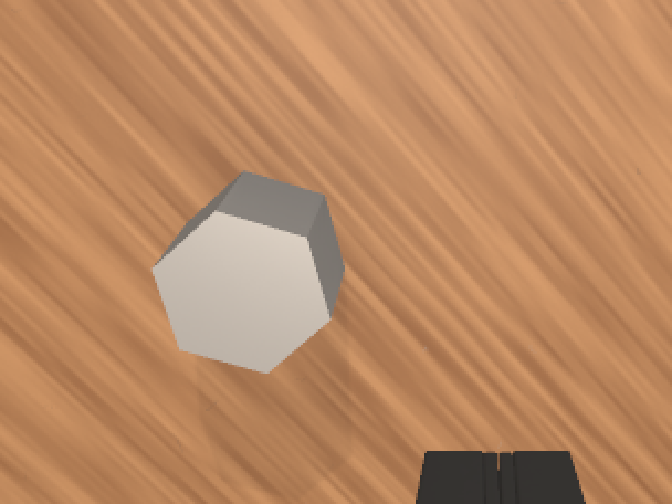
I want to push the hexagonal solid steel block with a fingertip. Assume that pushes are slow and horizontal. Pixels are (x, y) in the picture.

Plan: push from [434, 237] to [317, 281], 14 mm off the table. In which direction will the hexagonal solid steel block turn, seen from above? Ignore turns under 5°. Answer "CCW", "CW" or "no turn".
CW

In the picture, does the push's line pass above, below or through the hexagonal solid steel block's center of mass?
Below it

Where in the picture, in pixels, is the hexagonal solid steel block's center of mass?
[255, 268]
